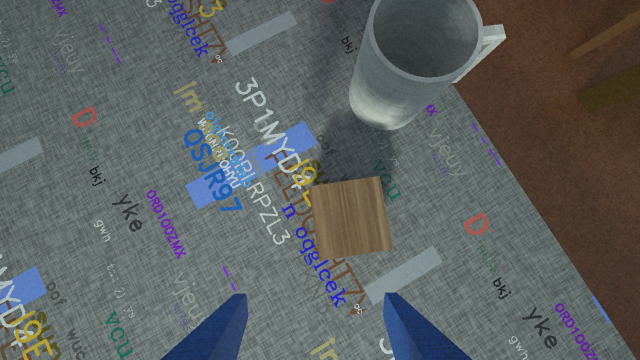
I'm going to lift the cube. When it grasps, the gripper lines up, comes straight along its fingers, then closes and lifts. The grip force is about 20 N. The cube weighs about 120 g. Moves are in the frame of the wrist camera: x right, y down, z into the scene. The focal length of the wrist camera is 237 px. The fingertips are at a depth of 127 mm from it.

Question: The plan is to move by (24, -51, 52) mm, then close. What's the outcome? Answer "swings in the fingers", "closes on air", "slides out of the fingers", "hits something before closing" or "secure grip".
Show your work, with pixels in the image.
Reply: Open fingertips: (300, 201) and (397, 200)
Their height above the table: 66 mm
Way in: clear.
Between the pads: nothing. They close 6 mm short of it.
Answer: closes on air

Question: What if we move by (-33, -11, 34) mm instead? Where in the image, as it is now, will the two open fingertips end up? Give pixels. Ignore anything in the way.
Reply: (214, 262) and (322, 262)

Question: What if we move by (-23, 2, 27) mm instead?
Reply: (224, 285) and (337, 284)
